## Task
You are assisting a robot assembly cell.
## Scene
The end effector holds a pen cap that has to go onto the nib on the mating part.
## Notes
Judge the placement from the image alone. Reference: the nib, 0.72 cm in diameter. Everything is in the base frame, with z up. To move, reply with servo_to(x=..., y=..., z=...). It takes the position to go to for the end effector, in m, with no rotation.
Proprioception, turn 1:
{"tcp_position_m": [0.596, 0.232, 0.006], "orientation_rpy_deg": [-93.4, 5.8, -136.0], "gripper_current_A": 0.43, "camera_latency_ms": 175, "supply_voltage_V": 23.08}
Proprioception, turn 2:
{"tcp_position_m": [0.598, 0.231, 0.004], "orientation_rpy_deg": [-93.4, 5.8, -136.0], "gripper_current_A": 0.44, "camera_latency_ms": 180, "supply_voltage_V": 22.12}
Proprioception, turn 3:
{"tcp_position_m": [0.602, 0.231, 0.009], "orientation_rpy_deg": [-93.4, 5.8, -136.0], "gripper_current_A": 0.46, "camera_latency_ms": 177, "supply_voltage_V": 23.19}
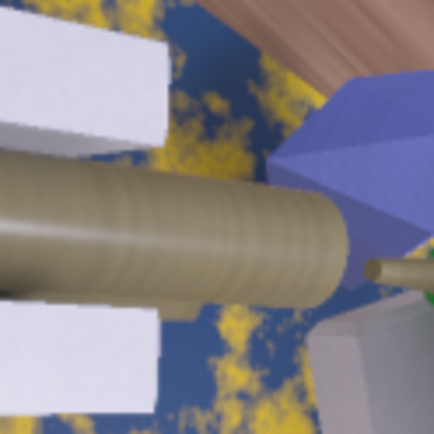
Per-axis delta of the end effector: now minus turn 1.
[0.006, -0.001, 0.003]
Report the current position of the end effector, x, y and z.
[0.602, 0.231, 0.009]
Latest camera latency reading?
177 ms
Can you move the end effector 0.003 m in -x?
servo_to(x=0.599, y=0.231, z=0.009)
